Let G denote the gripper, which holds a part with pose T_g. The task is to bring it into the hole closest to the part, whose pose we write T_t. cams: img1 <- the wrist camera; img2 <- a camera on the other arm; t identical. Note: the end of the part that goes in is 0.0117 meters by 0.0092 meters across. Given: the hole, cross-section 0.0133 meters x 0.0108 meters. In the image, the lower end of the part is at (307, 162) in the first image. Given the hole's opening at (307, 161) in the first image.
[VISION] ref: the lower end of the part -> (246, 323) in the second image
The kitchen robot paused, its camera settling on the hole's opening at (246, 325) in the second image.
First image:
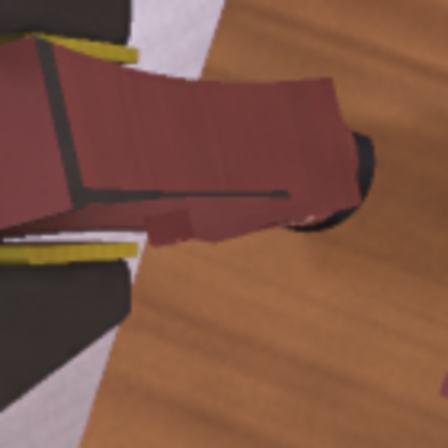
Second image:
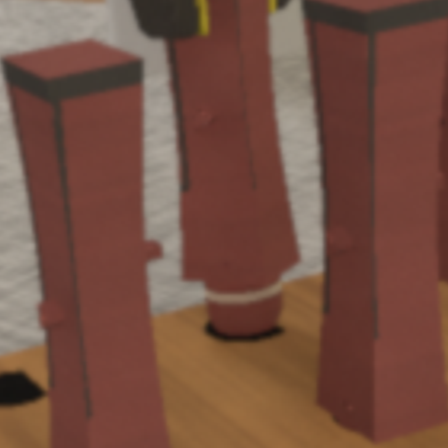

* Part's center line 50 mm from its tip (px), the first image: (55, 153)
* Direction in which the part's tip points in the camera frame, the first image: [0.33, -0.01, 0.94]
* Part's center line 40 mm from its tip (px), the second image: (219, 65)
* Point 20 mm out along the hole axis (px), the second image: (239, 202)
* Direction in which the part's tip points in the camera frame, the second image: [0.16, 0.92, 0.37]
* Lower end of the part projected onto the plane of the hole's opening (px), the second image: (246, 326)
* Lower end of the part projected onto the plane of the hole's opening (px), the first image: (308, 162)
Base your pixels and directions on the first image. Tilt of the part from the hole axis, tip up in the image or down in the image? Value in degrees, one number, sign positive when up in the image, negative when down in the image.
0
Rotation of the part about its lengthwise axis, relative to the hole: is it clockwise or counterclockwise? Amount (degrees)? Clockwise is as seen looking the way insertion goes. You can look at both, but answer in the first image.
Counterclockwise, 34 degrees
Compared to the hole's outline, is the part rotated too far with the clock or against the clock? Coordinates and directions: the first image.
against
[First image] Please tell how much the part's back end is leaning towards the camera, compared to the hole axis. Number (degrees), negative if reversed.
-4
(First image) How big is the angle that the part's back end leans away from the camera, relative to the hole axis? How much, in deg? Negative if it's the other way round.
+4
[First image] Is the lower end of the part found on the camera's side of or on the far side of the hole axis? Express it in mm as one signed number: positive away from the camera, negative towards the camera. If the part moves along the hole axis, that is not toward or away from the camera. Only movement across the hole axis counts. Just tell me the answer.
-0.1
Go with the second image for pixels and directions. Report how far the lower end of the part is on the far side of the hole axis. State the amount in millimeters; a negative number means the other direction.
-0.2
